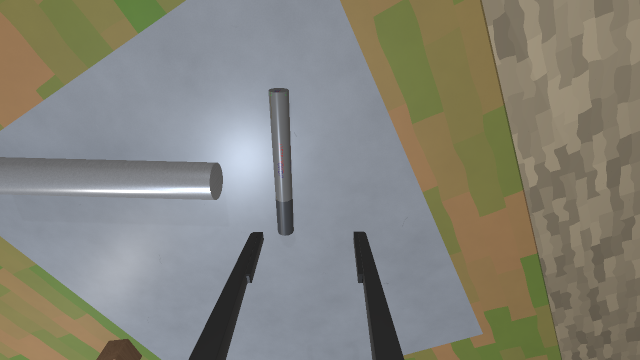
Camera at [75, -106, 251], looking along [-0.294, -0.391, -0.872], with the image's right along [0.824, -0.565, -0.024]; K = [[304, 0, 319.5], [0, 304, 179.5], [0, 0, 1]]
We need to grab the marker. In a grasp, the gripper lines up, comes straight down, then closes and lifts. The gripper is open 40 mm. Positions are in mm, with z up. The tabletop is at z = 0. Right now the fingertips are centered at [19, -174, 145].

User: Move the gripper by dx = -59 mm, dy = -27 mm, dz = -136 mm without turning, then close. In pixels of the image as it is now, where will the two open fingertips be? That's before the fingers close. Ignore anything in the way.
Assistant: [260, 187] and [303, 186]

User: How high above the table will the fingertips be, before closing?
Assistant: 9 mm

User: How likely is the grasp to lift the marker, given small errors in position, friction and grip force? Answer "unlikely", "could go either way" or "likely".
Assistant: could go either way
